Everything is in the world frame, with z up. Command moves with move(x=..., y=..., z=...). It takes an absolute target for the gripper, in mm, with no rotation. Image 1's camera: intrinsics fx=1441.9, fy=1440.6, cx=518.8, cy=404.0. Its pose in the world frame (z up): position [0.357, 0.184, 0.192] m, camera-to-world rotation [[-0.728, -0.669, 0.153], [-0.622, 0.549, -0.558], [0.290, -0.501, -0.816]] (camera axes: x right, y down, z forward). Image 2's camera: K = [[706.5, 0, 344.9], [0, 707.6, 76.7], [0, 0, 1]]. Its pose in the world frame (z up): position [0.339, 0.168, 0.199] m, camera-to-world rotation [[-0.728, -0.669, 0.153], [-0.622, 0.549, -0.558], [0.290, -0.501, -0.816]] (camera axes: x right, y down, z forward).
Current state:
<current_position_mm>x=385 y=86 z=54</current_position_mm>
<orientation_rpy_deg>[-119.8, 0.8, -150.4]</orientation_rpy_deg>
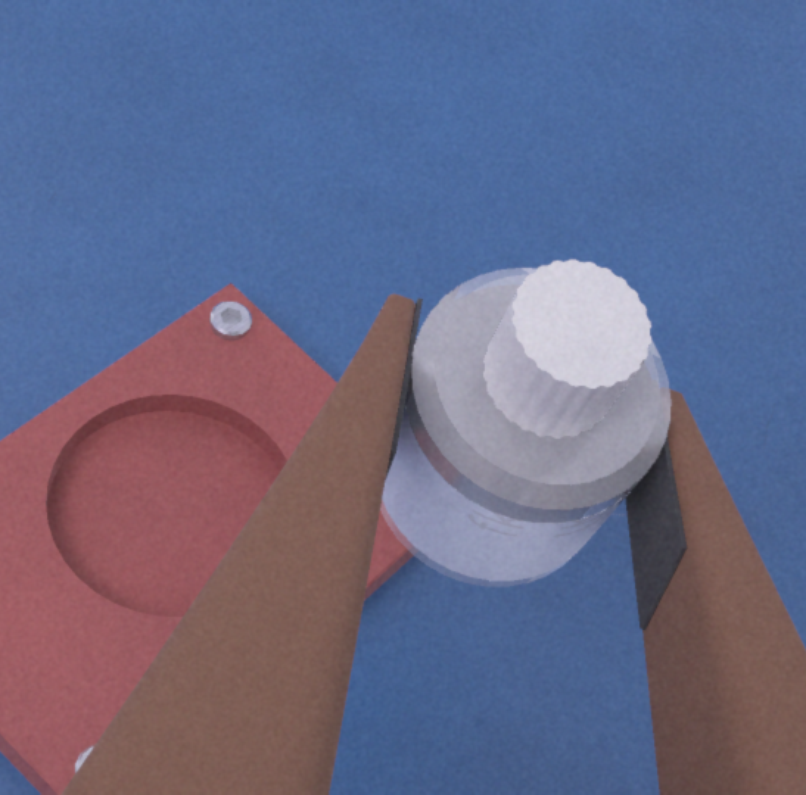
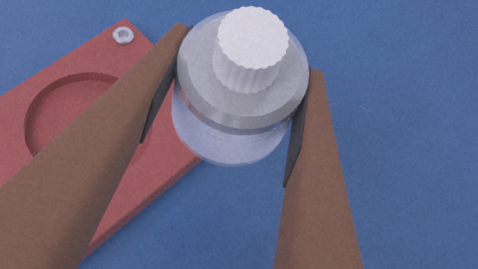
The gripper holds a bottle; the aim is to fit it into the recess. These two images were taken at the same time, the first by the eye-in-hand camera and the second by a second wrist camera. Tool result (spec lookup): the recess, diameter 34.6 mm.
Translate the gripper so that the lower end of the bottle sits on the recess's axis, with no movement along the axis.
move(x=417, y=103, z=54)
